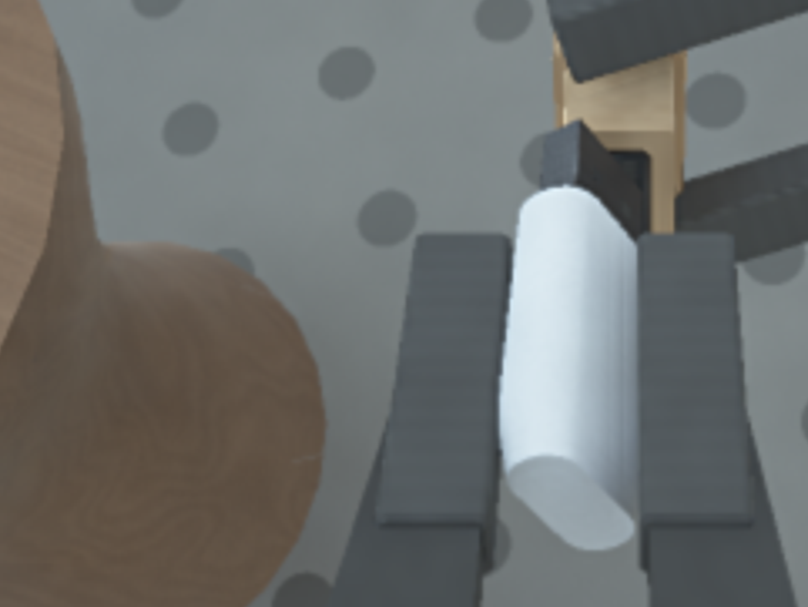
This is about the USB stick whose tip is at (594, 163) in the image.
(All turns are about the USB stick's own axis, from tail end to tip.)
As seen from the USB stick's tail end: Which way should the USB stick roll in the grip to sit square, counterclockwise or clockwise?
clockwise
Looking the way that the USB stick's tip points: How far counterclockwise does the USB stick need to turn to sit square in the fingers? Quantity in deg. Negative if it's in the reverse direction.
-32.0
